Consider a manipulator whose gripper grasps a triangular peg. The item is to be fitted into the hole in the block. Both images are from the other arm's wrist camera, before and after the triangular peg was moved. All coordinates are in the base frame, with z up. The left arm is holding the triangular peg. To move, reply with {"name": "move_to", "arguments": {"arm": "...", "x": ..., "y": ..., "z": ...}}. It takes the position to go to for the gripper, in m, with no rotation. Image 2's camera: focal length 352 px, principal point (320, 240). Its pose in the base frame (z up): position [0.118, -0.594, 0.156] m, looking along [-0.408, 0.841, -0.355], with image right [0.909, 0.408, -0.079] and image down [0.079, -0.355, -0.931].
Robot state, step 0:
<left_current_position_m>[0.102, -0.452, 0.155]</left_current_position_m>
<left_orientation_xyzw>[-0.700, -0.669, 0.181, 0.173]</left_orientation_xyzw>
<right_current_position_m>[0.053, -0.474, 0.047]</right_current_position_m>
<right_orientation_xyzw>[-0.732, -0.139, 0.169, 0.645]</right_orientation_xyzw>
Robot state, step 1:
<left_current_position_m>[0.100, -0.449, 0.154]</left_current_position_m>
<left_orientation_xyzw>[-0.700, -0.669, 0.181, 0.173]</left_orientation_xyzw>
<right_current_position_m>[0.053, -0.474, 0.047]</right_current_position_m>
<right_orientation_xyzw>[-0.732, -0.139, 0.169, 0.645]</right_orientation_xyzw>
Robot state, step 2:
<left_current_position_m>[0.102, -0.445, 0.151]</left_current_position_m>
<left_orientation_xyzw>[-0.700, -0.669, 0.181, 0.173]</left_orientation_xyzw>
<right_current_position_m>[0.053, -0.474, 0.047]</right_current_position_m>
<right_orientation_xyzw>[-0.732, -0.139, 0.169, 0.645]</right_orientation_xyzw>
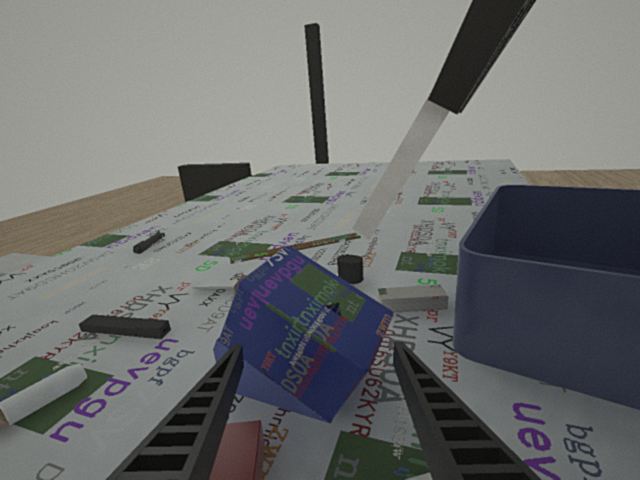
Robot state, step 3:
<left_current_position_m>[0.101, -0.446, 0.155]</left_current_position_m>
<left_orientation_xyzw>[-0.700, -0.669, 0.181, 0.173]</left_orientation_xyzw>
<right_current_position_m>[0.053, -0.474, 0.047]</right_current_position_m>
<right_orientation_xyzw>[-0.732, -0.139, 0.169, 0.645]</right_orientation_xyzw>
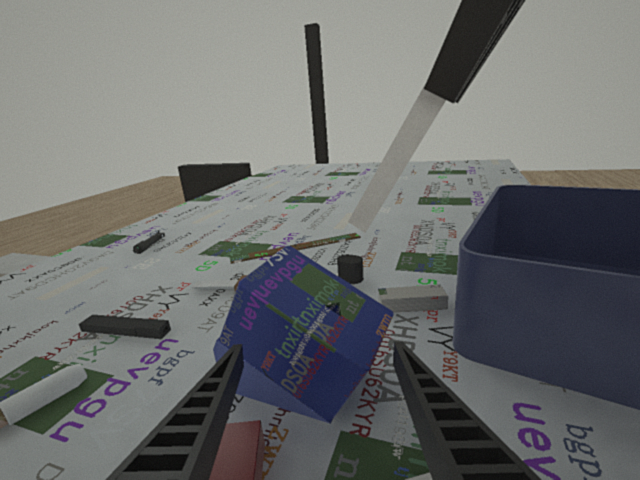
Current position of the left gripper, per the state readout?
[0.101, -0.446, 0.155]
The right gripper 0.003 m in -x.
{"name": "move_to", "arguments": {"arm": "right", "x": 0.050, "y": -0.474, "z": 0.047}}
